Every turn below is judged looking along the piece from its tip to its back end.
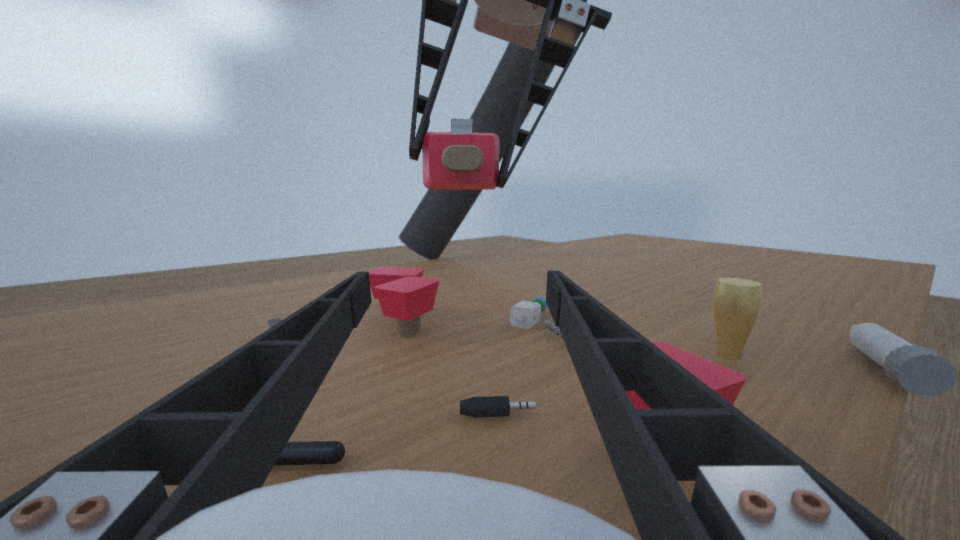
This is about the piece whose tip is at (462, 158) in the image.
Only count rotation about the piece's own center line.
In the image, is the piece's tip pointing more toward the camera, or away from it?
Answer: Toward

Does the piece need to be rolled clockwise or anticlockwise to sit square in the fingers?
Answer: Clockwise

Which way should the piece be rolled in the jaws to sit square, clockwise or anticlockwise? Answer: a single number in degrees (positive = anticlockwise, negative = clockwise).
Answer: -17
